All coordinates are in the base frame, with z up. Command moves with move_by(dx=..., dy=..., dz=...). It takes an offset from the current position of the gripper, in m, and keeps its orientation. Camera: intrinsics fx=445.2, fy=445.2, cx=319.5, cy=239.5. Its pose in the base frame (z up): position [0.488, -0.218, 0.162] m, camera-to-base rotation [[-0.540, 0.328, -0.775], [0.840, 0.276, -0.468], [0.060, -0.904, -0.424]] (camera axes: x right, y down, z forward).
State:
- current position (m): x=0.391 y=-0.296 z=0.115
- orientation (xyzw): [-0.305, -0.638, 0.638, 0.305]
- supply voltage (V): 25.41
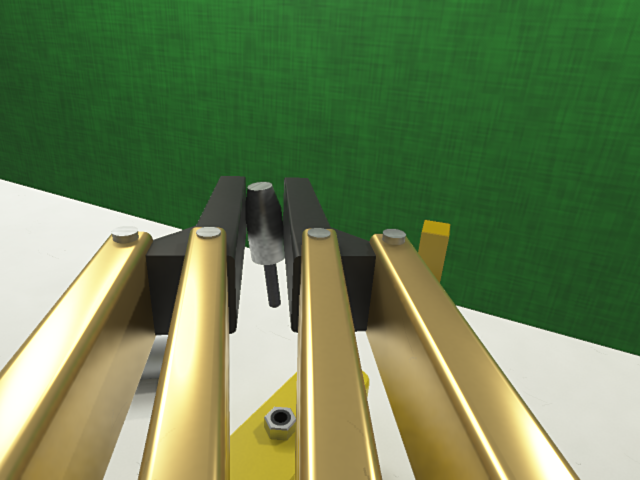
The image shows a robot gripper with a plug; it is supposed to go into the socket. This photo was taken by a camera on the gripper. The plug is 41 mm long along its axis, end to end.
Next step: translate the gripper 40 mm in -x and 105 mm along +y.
move_by(dx=-0.040, dy=0.105, dz=0.000)
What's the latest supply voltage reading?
25.41 V
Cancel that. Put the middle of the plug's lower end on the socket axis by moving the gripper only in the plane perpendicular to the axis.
move_by(dx=0.011, dy=0.012, dz=0.000)
